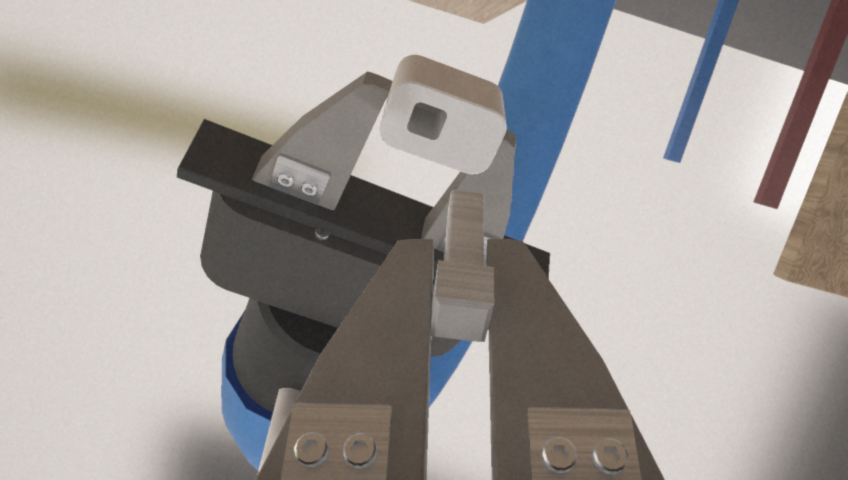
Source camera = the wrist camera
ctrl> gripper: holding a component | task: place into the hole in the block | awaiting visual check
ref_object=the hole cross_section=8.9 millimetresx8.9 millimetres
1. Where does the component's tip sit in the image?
[465, 204]

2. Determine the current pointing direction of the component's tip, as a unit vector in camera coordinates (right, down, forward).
[0.08, -0.64, 0.76]

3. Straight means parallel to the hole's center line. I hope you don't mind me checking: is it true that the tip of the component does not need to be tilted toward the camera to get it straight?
Yes

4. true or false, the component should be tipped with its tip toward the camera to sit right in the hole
false

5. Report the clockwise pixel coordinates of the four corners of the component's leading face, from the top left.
[451, 189], [485, 193], [479, 220], [446, 215]

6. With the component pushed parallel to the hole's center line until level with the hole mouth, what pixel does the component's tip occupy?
[465, 153]

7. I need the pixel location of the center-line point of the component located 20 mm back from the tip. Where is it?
[463, 262]

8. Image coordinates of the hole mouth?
[426, 121]

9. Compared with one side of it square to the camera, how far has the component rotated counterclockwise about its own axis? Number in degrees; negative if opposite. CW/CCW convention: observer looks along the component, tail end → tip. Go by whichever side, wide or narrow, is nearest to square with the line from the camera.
-6

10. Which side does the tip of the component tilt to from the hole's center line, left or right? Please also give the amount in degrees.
1° right

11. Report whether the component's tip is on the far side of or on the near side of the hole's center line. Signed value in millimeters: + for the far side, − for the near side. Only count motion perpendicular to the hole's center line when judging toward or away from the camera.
8.5

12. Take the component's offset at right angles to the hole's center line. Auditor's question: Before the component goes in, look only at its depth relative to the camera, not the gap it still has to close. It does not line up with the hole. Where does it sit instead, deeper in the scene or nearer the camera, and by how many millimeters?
Deeper in the scene, 8.5 mm

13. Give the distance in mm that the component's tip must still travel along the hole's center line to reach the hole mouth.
26.4 mm

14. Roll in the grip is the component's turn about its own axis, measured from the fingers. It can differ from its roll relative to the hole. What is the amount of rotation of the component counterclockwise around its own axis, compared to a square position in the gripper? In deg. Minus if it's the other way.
-8

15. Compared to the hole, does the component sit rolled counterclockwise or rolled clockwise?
counterclockwise

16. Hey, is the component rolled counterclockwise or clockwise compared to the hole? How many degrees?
14° counterclockwise
